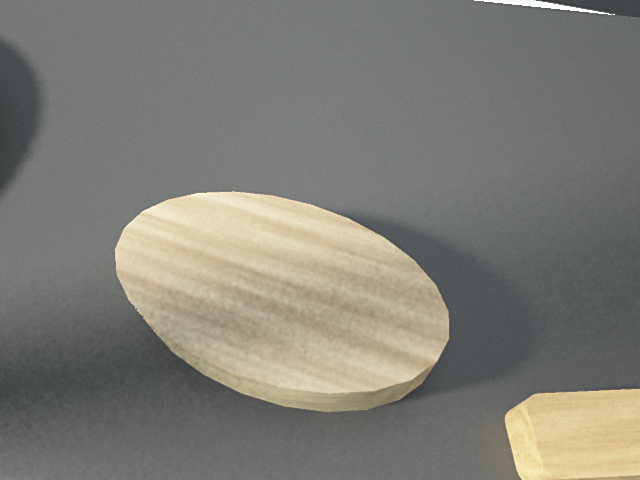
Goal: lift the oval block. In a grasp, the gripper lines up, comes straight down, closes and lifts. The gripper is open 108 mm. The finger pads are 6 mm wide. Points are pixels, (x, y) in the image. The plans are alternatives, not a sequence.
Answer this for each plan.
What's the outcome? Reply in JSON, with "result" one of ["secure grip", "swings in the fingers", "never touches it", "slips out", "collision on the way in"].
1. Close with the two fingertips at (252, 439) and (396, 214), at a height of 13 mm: {"result": "secure grip"}
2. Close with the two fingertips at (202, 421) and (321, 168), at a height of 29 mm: {"result": "never touches it"}
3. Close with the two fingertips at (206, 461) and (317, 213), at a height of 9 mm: {"result": "secure grip"}
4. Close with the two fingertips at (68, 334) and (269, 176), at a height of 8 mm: {"result": "slips out"}
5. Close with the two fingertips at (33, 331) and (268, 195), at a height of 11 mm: {"result": "slips out"}
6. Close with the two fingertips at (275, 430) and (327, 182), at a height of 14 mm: {"result": "secure grip"}
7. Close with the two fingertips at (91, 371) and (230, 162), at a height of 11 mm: {"result": "slips out"}
